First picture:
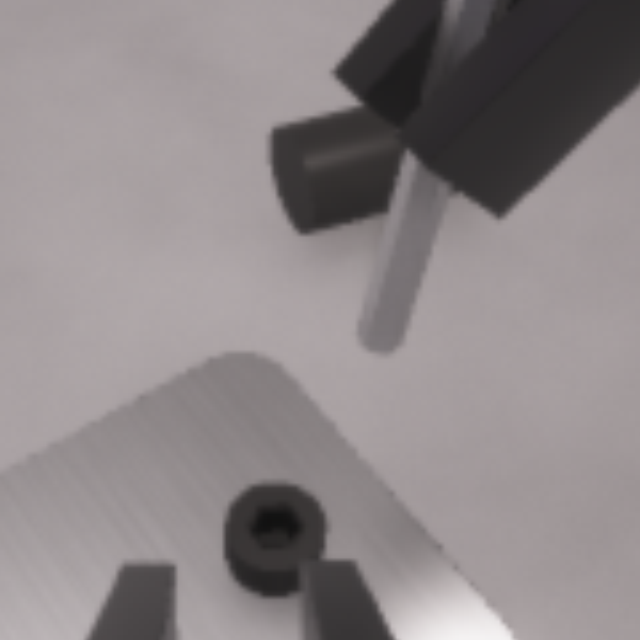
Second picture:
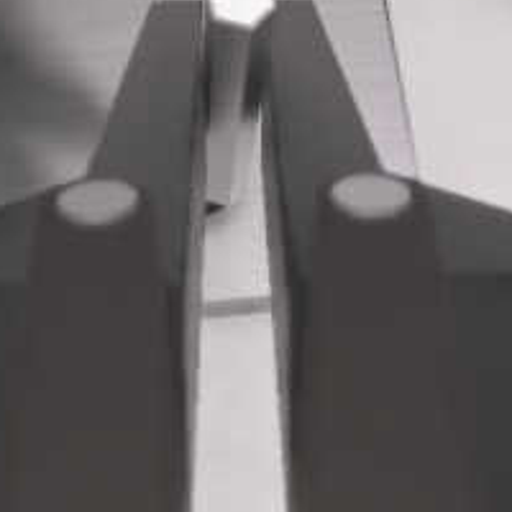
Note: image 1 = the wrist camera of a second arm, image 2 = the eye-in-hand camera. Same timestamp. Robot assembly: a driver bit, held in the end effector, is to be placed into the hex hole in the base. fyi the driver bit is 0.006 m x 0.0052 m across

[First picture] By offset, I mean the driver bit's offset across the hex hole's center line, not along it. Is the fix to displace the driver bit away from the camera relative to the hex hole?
No
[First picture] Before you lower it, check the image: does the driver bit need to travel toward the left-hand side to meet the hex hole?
Yes
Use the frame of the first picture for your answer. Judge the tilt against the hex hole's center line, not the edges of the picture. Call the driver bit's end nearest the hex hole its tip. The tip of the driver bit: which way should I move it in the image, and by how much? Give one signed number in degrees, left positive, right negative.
-6°
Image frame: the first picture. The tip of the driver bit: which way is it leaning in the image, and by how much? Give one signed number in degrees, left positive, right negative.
6°
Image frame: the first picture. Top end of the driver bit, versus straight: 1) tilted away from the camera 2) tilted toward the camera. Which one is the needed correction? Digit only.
2
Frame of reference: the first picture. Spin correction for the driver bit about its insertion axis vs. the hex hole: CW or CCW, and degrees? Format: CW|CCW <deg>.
CCW 20
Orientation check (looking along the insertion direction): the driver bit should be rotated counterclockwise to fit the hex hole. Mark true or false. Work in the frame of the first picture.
True
